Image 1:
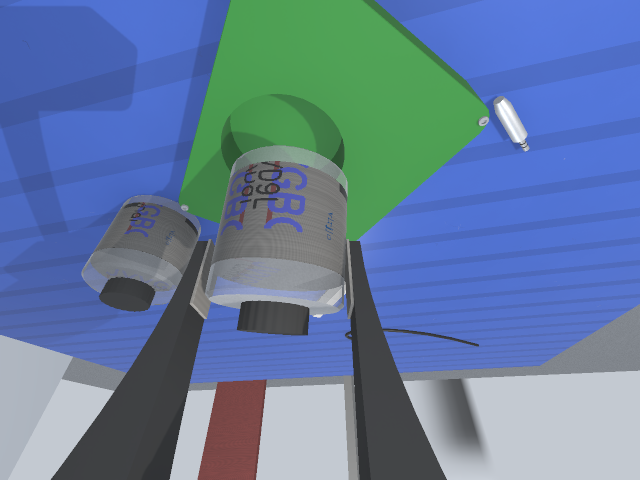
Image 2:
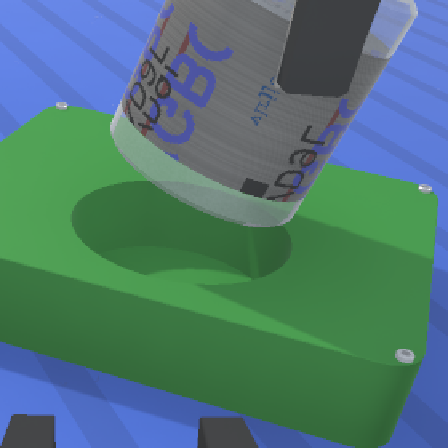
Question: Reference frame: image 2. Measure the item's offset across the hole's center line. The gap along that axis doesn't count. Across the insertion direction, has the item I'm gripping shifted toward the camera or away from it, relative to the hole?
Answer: It has shifted away from the camera.
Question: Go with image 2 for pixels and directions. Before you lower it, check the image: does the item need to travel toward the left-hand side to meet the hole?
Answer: Yes
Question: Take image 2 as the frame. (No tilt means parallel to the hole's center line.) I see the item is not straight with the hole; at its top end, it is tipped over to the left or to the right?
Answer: It is tipped to the right.
